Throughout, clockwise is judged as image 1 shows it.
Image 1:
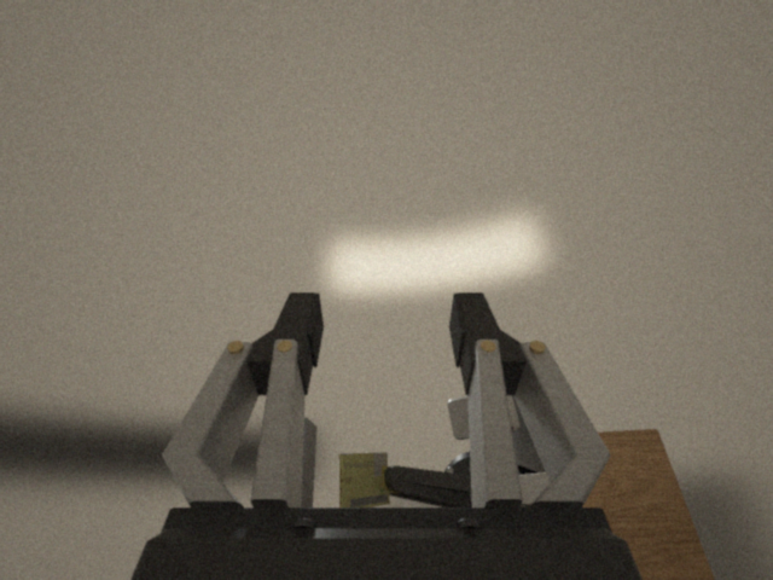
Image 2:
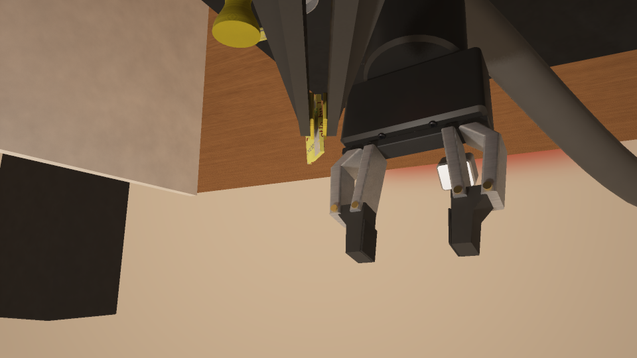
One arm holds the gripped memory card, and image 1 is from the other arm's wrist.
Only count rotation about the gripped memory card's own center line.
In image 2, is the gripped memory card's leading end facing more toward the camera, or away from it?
Away
